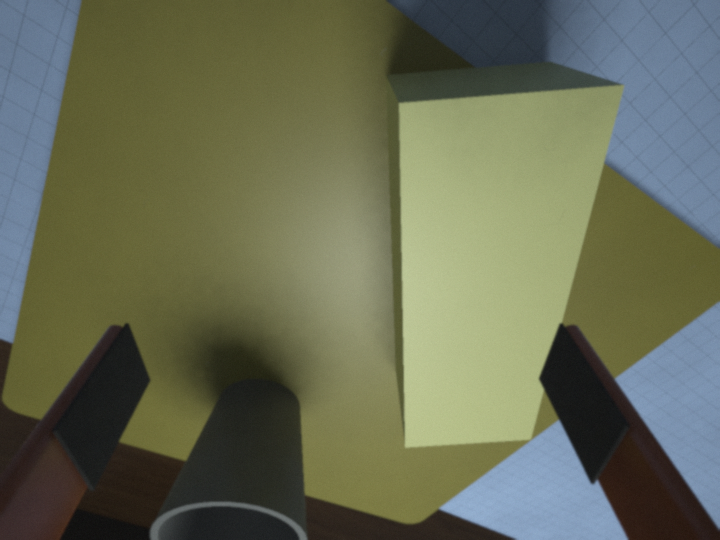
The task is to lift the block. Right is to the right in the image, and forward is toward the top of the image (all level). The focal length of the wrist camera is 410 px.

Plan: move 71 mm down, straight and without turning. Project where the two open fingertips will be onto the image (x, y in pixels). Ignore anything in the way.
[220, 217] and [473, 219]

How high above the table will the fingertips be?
37 mm

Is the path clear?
No

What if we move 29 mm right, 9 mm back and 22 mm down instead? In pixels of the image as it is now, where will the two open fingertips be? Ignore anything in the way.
[282, 319] and [607, 319]

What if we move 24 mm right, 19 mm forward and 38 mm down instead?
[262, 207] and [593, 210]
